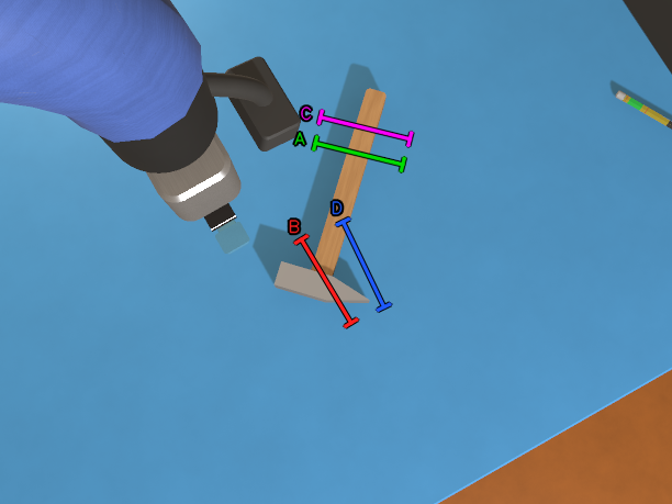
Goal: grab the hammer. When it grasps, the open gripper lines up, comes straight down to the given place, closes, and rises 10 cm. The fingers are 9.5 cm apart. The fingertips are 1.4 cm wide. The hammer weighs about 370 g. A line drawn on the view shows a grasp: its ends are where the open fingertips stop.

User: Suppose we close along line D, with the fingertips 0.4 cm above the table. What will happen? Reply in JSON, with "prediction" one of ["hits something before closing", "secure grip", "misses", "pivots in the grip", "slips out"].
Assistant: {"prediction": "hits something before closing"}
